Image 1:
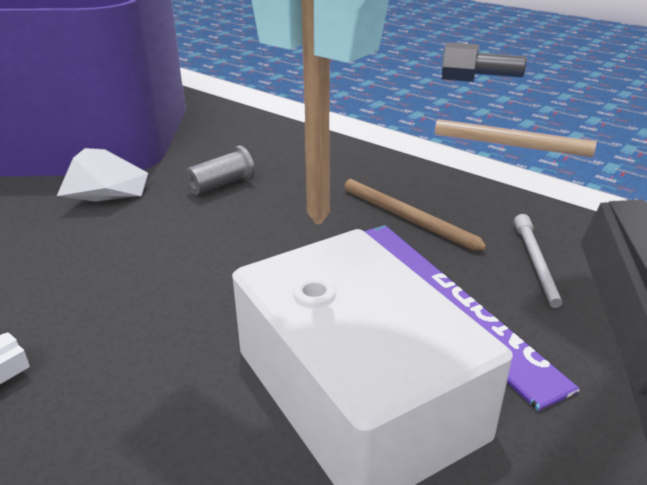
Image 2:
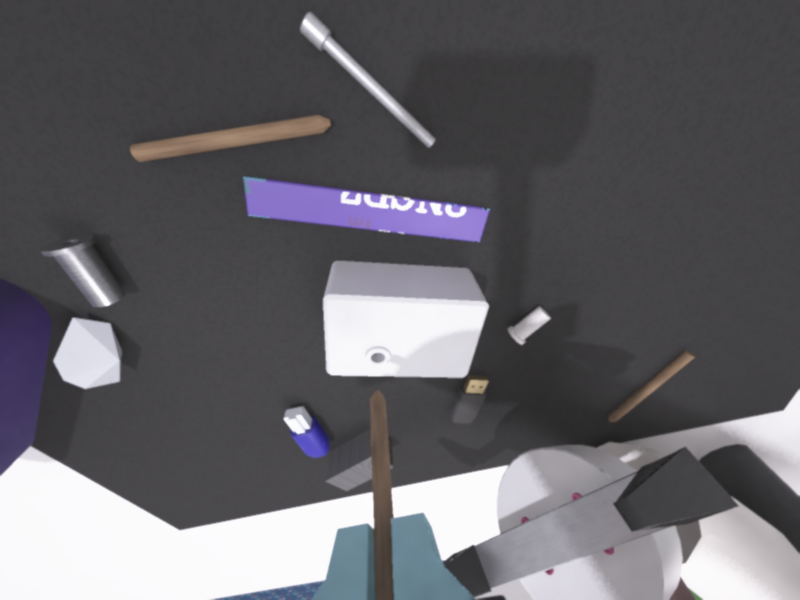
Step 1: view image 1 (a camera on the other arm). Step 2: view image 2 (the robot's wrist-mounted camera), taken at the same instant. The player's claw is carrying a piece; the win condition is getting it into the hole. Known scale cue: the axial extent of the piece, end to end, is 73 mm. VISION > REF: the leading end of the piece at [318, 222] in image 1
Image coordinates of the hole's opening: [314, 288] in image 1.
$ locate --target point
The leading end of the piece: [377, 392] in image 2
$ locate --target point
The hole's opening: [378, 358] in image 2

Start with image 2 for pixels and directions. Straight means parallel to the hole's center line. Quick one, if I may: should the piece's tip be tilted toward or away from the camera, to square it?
Away
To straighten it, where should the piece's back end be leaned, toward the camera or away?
It should be leaned toward the camera.
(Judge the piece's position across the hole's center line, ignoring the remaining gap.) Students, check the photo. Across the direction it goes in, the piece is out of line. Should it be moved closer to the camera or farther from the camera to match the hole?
Farther
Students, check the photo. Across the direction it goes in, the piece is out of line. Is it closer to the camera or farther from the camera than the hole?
Closer
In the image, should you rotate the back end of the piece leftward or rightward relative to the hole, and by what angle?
Leftward, 2°
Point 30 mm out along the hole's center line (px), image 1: [312, 191]
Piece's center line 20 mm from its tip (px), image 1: [317, 152]
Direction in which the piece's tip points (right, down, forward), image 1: [0.01, 0.81, 0.59]
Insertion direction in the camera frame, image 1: [0.00, 0.84, 0.55]
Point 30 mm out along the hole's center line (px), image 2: [378, 416]
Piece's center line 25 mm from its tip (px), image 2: [380, 454]
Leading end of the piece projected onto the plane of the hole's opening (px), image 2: [377, 355]
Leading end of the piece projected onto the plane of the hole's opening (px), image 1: [319, 285]
